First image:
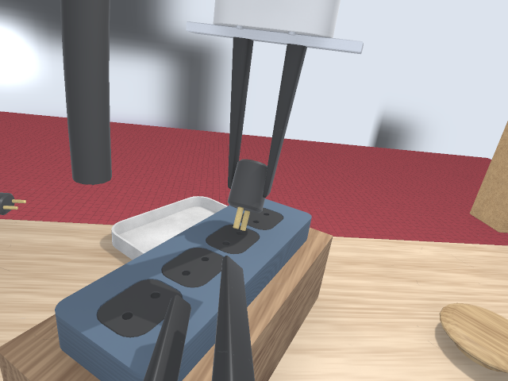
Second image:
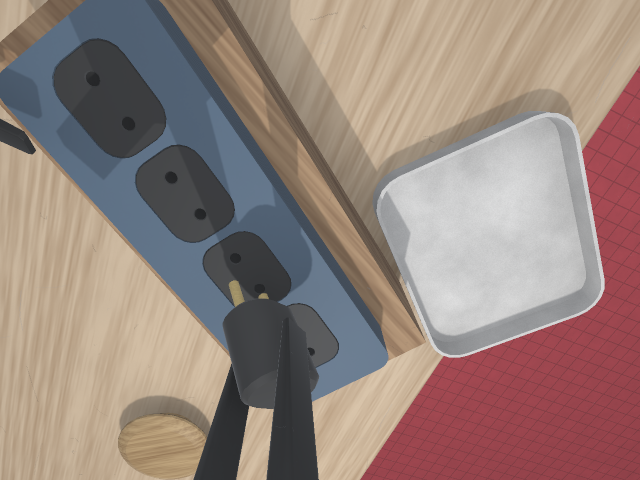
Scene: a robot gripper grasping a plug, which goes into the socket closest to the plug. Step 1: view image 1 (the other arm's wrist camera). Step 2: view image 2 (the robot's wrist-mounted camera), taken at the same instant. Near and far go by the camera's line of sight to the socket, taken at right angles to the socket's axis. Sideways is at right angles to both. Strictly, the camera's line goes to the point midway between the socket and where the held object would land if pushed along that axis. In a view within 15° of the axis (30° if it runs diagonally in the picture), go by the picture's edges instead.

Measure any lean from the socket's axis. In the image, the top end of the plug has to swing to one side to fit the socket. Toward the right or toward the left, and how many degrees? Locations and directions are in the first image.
Toward the left, 8°

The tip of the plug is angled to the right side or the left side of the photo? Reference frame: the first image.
It is angled to the left side.

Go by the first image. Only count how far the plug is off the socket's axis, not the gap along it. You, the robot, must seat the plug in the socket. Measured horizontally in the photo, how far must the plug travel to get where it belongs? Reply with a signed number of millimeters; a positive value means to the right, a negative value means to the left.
-4 mm

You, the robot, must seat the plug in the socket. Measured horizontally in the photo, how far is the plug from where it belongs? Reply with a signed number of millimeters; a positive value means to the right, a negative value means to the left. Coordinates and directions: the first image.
+4 mm

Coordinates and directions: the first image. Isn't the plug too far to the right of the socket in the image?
Yes

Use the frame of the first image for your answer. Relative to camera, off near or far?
Far

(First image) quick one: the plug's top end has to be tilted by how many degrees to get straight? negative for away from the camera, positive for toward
+30°

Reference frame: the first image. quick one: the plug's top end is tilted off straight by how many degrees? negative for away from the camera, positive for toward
-30°
